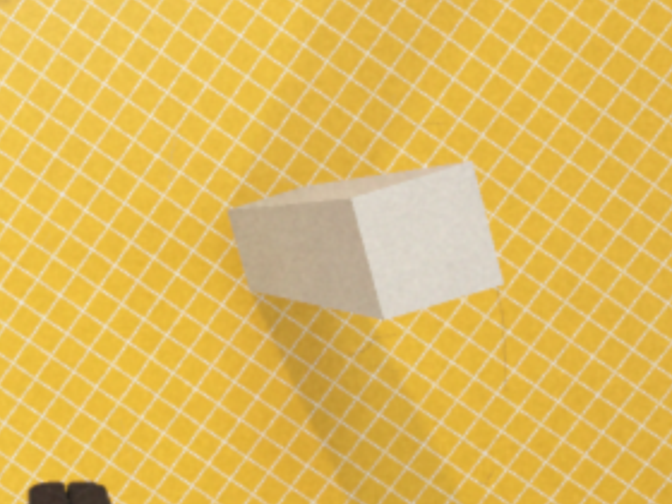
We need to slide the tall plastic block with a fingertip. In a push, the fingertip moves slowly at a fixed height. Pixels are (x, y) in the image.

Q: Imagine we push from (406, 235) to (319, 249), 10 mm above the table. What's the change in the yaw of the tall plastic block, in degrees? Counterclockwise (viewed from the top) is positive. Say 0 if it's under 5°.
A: -27
